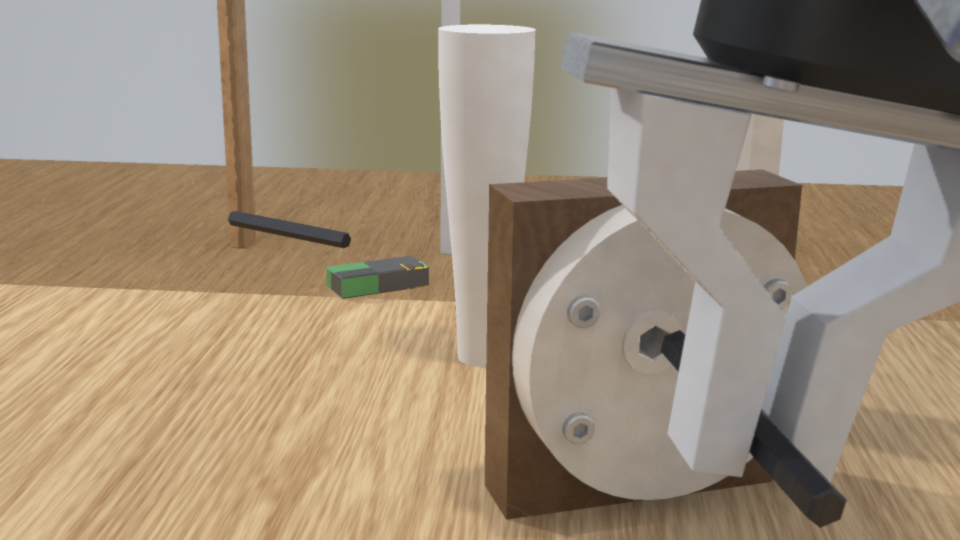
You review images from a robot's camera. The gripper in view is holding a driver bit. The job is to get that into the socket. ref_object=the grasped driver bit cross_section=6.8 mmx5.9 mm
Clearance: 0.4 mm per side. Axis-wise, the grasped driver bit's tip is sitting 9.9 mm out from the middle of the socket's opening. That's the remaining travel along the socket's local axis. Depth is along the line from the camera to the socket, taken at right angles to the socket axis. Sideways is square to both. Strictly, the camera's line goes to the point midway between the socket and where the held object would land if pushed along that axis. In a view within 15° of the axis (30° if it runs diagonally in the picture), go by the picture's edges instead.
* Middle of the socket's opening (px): (654, 343)
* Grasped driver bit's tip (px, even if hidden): (675, 344)
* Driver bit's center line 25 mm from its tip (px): (723, 396)
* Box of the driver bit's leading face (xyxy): [662, 331, 687, 357]
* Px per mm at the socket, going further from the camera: 4.0
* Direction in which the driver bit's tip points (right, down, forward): [-0.19, -0.32, 0.93]
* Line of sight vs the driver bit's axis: 31°
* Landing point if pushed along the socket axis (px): (654, 328)
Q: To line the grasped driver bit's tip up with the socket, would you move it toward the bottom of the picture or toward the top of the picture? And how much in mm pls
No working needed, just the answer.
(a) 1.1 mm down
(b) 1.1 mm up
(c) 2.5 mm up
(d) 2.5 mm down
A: d
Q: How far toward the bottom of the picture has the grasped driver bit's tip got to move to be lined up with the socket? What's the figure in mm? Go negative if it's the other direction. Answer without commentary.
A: 2.5
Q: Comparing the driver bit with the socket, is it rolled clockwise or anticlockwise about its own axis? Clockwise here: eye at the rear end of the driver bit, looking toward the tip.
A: Clockwise
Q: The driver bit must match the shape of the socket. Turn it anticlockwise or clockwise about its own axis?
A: Anticlockwise
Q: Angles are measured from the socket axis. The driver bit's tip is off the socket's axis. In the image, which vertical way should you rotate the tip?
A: Down
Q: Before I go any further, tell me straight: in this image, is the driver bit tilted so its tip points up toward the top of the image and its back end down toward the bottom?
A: Yes
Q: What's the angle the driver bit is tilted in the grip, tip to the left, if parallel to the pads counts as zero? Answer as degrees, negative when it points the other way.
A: 4
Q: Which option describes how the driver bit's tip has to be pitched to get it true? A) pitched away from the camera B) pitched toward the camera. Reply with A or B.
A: B
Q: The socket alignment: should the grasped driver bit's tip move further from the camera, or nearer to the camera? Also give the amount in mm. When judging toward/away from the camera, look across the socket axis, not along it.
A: Further, 2.5 mm
